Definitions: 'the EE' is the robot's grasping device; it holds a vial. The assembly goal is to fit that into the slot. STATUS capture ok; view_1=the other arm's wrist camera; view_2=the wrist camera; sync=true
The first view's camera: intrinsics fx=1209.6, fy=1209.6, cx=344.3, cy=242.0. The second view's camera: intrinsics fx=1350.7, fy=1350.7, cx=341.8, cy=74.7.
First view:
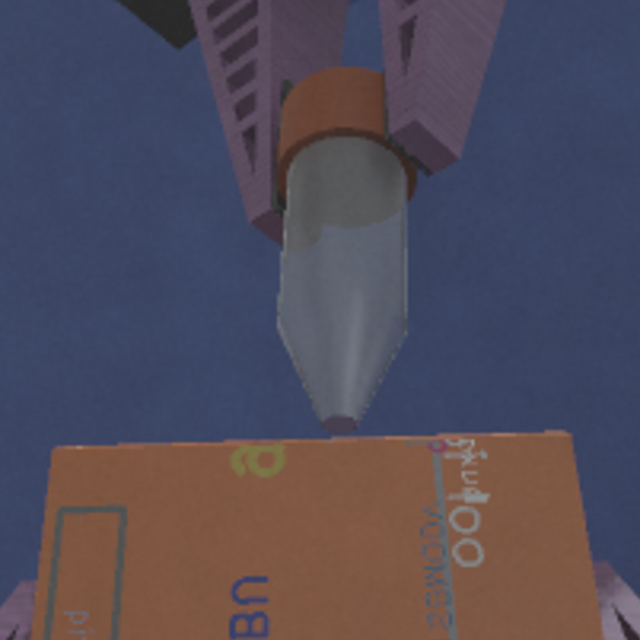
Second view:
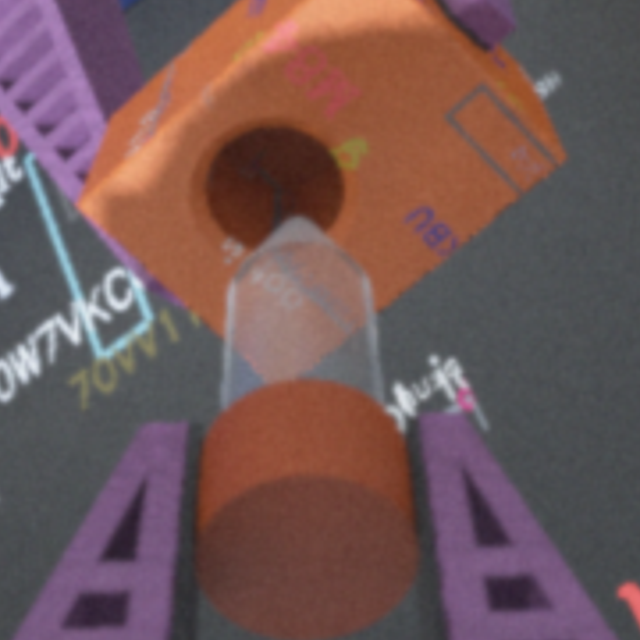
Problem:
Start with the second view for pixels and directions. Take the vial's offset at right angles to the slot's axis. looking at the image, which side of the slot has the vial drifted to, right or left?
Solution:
right
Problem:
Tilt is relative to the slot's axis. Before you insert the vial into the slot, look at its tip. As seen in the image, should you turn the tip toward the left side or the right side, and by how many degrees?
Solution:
The right side, 2 degrees
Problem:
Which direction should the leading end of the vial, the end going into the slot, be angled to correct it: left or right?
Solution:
right
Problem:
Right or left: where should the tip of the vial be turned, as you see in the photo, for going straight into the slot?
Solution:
right
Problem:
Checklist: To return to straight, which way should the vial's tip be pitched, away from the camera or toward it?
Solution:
The tip should be pitched 7° away from the camera.
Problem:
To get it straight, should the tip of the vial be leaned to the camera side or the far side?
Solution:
Lean it 7° to the far side.
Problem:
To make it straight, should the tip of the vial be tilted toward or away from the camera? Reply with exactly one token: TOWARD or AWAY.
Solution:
AWAY
